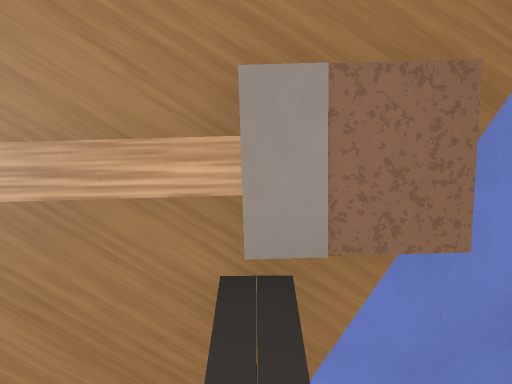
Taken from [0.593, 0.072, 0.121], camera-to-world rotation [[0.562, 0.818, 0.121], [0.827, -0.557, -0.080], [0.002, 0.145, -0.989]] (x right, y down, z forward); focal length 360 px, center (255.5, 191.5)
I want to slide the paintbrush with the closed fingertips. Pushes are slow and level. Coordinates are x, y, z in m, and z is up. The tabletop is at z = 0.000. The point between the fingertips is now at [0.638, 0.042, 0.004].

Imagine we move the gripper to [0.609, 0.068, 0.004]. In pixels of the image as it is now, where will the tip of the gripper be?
[270, 187]

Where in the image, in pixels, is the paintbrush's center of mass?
[275, 163]

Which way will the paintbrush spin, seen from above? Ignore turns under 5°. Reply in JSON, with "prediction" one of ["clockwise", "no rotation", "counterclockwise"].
{"prediction": "no rotation"}
